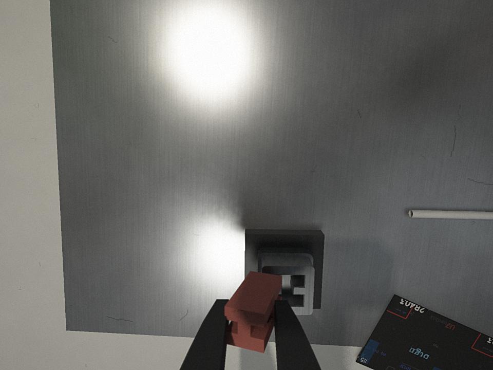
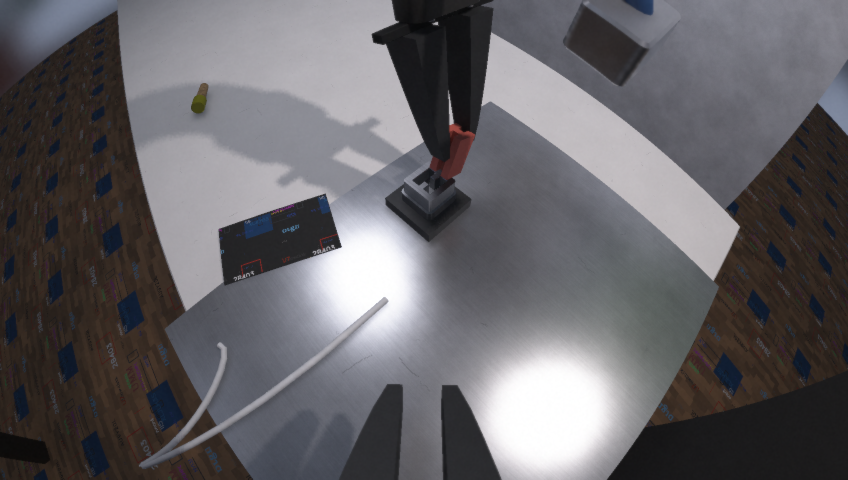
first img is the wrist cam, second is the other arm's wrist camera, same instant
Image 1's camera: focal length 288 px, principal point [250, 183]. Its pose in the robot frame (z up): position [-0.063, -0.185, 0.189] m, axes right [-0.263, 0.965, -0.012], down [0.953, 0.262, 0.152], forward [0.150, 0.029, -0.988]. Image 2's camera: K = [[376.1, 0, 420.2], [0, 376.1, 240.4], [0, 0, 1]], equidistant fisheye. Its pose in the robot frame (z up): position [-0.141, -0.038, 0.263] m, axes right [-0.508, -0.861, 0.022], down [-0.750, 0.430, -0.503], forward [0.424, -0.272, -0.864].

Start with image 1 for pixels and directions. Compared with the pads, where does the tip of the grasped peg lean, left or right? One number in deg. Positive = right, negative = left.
17
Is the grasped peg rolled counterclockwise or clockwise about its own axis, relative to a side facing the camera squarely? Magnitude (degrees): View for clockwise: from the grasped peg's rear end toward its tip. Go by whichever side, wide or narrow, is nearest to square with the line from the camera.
24° counterclockwise
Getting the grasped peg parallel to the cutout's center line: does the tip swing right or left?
left
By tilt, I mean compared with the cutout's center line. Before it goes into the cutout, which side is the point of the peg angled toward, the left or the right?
It's angled toward the right.
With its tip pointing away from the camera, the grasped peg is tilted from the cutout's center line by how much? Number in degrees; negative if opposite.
3
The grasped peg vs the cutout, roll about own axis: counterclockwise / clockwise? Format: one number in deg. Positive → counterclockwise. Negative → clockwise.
0
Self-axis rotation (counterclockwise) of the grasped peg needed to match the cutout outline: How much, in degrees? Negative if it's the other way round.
0
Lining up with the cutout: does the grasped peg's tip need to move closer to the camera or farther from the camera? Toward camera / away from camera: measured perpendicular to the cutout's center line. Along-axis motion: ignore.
farther
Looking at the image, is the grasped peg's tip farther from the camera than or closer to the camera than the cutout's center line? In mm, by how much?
6 mm closer
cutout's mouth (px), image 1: [287, 290]
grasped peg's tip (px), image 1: [265, 288]
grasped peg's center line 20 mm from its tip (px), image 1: [255, 308]
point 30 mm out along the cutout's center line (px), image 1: [294, 323]
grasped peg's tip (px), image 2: [445, 170]
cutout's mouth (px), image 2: [429, 180]
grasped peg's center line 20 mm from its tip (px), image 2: [452, 149]
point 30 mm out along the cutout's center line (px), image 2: [431, 154]
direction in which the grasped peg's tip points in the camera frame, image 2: [-0.23, 0.66, 0.72]
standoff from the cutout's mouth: 6 mm
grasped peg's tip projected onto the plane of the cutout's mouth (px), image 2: [444, 174]
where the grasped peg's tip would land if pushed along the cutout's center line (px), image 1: [265, 283]
